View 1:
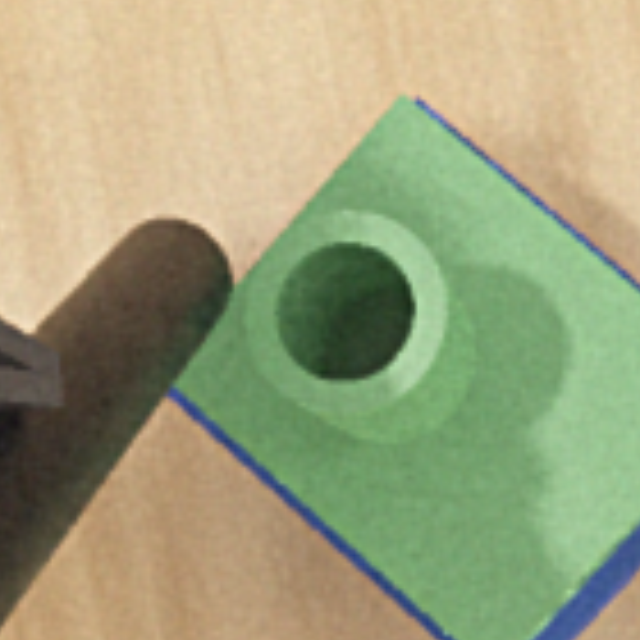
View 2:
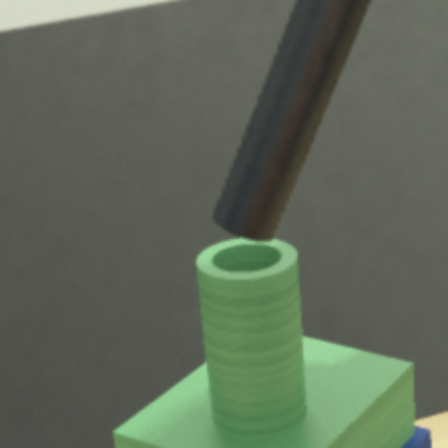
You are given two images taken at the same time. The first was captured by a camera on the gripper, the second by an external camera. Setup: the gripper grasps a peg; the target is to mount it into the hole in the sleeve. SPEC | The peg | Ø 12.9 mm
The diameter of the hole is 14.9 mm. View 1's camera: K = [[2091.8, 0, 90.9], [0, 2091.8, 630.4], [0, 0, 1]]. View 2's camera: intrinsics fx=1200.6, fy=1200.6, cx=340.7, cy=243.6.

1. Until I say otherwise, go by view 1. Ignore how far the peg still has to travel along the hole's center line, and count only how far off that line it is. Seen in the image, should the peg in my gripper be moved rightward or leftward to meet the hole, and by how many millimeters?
Rightward, 15.8 mm
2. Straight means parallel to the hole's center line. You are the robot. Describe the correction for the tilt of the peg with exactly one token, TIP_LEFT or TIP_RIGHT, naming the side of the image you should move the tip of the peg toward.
TIP_LEFT
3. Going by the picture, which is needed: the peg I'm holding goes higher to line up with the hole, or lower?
lower
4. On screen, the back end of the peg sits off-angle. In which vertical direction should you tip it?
Up
